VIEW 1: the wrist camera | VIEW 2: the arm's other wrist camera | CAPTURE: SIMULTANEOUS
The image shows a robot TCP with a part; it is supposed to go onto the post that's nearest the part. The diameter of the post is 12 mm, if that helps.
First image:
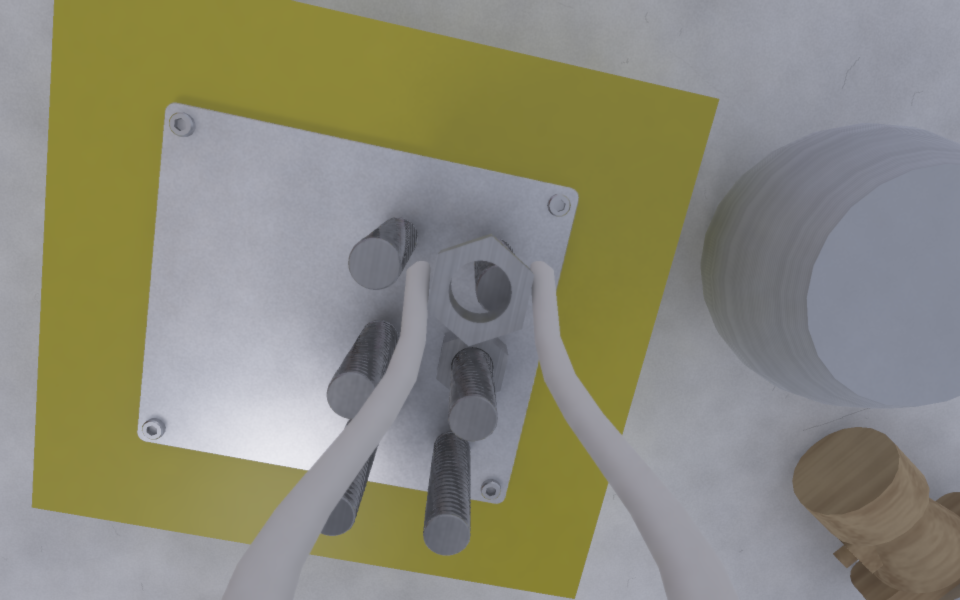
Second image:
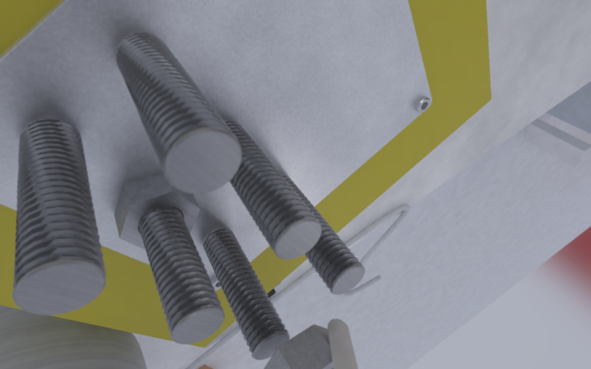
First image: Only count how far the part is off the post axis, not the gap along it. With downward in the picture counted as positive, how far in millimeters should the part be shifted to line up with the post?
+2.2 mm
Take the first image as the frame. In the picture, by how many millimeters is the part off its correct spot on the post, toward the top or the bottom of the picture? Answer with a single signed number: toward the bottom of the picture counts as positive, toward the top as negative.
-2.2 mm
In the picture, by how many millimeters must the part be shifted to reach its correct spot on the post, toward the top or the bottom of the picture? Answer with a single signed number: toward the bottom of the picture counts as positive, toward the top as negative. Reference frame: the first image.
+2.2 mm
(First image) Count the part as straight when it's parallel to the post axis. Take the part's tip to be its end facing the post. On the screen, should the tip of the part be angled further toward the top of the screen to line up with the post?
Yes
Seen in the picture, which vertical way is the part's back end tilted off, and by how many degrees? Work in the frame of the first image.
Up, 4.3°
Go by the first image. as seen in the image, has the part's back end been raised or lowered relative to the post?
it's been raised.
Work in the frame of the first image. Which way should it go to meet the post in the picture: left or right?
Right
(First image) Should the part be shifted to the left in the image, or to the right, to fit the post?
It should be shifted to the right.
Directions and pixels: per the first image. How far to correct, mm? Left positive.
-4.9 mm
